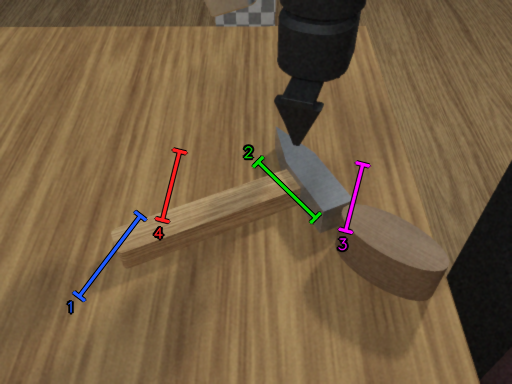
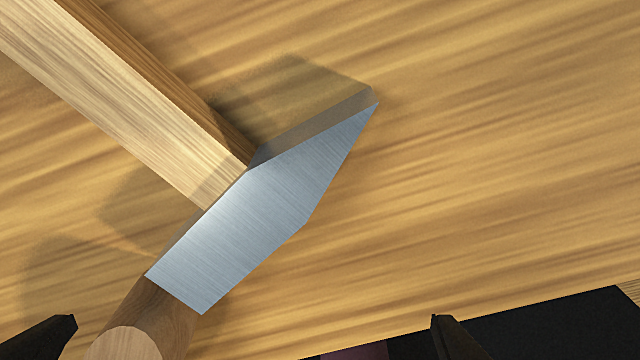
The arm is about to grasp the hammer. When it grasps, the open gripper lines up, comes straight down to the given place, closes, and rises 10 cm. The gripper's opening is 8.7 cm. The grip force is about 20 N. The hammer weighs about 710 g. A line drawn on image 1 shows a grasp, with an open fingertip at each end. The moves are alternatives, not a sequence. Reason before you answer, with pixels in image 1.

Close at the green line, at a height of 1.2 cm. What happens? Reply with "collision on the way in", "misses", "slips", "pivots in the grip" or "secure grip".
Open fingertips: (258, 161) and (315, 217)
Way in: a finger hits the hammer at (319, 204).
Answer: collision on the way in

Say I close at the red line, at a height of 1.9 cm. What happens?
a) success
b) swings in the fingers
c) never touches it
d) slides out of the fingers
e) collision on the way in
Open fingertips: (162, 220) and (179, 151)
Way in: a finger hits the hammer at (164, 218).
Answer: e
